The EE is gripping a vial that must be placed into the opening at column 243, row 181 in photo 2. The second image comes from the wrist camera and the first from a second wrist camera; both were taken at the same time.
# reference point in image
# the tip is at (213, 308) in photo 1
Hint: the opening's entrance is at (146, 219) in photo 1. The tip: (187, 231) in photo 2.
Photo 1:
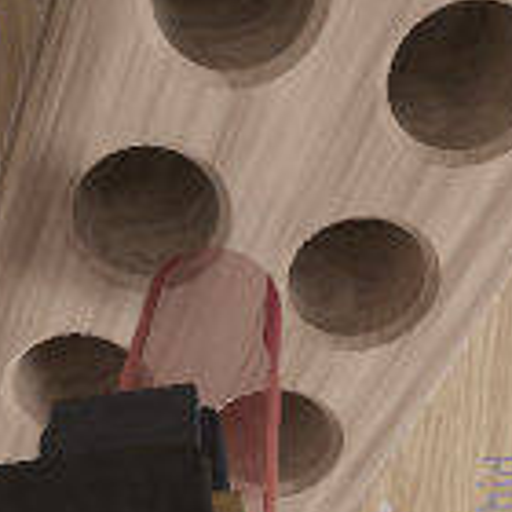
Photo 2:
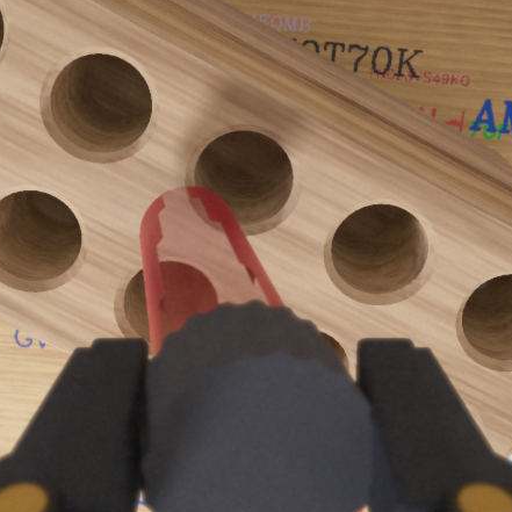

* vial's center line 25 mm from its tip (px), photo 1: (199, 389)
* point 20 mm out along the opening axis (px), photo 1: (145, 293)
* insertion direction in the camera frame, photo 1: [-0.02, -0.60, 0.80]
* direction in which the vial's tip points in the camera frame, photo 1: [0.09, -0.45, 0.89]
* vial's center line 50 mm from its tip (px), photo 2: (222, 338)
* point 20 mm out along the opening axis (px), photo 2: (241, 215)
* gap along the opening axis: 8.8 mm
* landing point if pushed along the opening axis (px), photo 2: (191, 216)
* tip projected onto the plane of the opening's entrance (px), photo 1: (210, 276)

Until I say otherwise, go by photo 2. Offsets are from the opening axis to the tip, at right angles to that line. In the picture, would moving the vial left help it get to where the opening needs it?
No

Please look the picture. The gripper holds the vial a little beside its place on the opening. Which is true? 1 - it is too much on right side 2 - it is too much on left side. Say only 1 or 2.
2

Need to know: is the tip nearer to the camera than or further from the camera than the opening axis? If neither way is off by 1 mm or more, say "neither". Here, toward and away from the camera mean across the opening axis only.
further

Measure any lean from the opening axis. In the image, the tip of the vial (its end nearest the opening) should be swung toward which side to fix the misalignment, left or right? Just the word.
right

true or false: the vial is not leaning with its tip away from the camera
false

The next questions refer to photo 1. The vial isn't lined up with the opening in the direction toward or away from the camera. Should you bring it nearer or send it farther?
Nearer

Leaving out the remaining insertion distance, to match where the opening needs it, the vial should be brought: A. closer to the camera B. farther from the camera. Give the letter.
A
